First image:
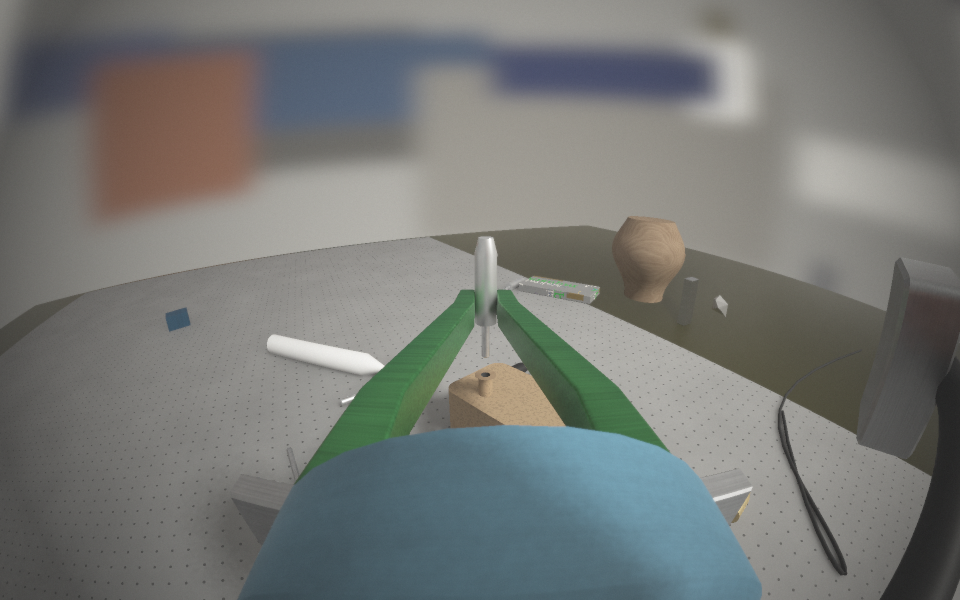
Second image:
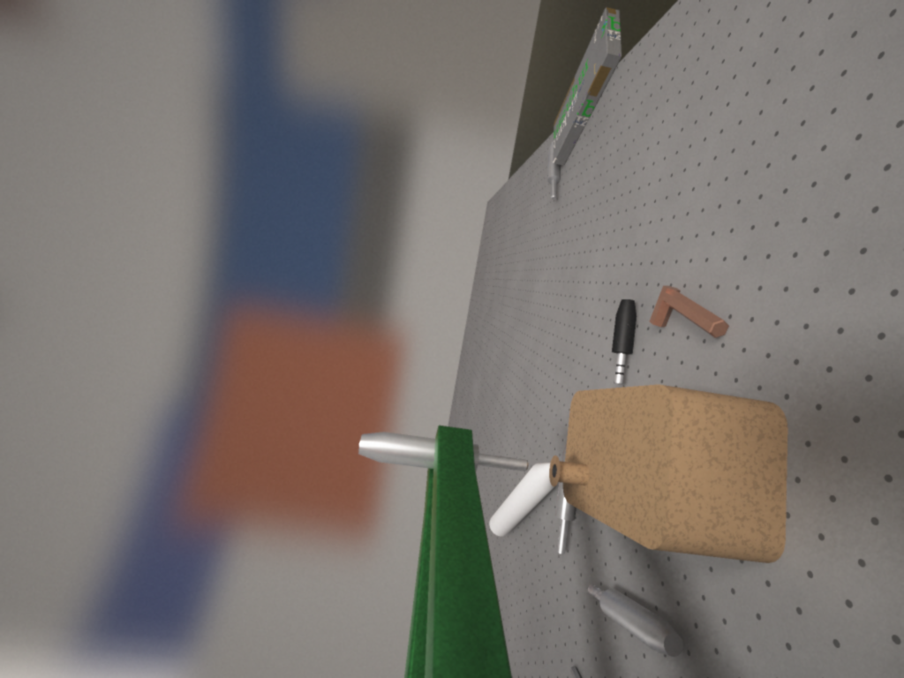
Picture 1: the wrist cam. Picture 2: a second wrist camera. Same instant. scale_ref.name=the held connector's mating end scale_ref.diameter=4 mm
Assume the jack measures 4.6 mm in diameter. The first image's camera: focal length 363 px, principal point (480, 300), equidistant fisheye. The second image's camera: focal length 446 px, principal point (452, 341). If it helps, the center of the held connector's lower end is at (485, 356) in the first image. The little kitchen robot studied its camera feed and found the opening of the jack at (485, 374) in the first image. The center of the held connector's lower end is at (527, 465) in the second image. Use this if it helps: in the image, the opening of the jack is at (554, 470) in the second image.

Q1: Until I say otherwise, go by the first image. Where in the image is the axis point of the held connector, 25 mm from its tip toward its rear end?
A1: (485, 307)

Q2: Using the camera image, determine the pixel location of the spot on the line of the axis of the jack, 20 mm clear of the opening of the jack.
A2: (485, 338)

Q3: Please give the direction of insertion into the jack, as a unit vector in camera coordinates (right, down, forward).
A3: [0.00, 0.94, 0.33]

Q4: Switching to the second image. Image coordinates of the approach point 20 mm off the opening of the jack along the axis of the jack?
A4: (498, 463)

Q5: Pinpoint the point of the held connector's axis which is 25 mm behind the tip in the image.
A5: (455, 456)

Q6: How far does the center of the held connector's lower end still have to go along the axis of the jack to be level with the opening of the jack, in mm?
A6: 10 mm

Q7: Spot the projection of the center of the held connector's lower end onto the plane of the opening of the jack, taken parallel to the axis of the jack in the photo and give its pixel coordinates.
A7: (554, 469)

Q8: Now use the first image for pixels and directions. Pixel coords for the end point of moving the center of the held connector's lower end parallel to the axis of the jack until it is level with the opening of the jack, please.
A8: (485, 374)

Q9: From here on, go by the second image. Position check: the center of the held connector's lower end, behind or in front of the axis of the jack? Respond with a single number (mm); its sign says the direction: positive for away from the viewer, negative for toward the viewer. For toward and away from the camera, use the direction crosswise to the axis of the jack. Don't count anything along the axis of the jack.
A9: 0

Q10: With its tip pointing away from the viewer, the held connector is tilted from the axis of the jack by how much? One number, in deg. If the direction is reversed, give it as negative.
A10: 0
